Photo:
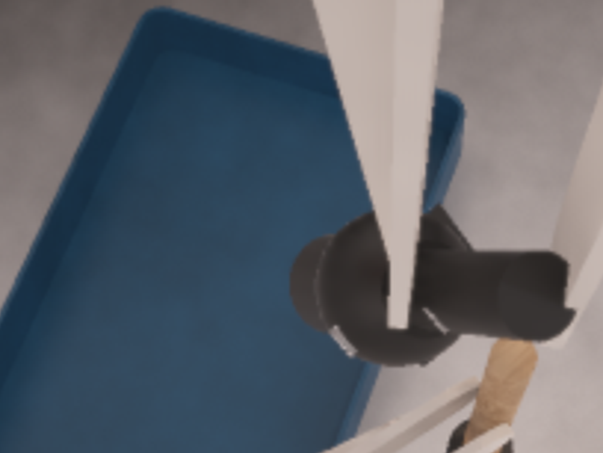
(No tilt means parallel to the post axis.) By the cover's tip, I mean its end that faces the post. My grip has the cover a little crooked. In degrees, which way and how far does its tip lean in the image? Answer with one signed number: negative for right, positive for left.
22°
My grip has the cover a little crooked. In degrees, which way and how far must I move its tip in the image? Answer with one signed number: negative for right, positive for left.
-22°
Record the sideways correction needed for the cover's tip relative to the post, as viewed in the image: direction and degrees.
Right, 22°
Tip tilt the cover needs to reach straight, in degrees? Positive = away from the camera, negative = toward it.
-21°
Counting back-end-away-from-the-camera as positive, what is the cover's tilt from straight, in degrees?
-21 degrees
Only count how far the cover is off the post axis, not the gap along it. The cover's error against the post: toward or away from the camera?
Away
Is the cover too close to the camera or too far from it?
Too far
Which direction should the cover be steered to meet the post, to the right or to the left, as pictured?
It should be steered to the right.
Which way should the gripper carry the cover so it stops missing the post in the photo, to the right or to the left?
It should carry it to the right.
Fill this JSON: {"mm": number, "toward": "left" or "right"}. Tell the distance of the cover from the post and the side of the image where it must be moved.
{"mm": 29.2, "toward": "right"}
